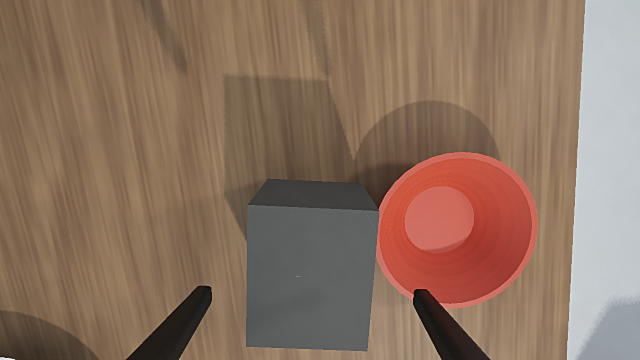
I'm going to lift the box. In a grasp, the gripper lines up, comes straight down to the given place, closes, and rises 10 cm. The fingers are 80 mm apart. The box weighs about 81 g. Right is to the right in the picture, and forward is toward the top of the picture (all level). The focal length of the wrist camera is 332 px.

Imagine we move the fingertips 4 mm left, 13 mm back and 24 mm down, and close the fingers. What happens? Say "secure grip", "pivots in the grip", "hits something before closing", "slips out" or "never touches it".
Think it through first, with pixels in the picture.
Open fingertips: (220, 291) and (388, 294)
Their height above the table: 76 mm
Way in: clear.
Between the pads: nothing. They close 8 mm short of it.
Answer: never touches it
